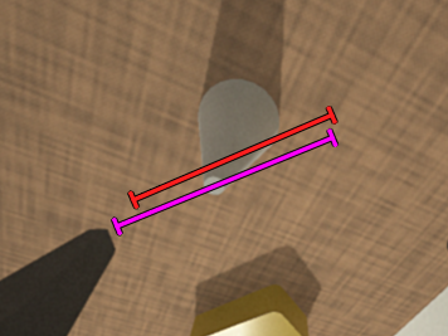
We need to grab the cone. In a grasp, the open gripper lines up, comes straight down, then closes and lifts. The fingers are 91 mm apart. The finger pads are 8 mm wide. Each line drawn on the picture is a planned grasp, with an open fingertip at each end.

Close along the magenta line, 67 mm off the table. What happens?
It's held firmly, and lifts cleanly.
